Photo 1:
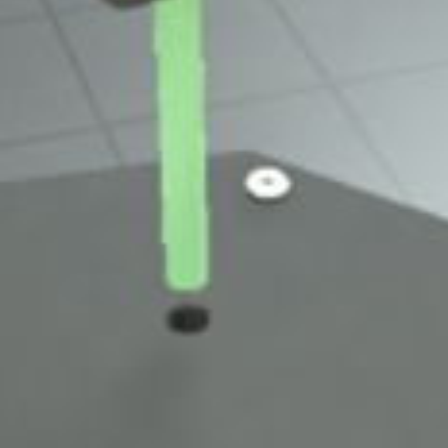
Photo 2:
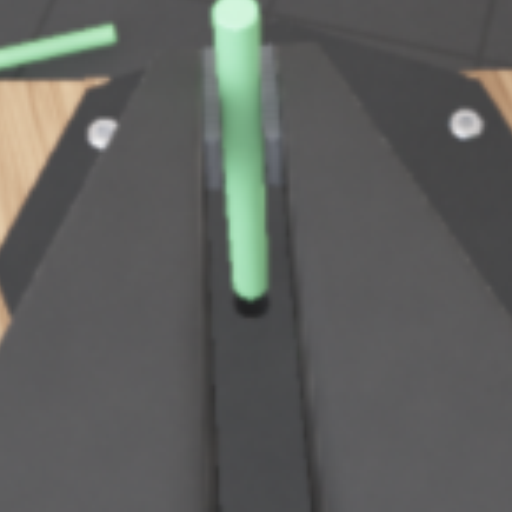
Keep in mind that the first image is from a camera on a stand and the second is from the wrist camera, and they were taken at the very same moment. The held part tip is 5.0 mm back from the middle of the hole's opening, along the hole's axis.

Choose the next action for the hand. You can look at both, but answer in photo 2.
It's lined up and straight, so slide it straight in.
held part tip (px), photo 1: [187, 279]
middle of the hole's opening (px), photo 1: [188, 318]
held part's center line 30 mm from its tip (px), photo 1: [178, 23]
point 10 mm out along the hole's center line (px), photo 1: [185, 240]
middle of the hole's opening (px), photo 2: [251, 302]
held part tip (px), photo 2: [250, 283]
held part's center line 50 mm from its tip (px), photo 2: [237, 42]
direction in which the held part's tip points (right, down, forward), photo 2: [-0.04, 0.63, 0.78]
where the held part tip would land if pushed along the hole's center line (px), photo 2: [251, 301]
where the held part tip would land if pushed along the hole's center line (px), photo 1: [188, 318]
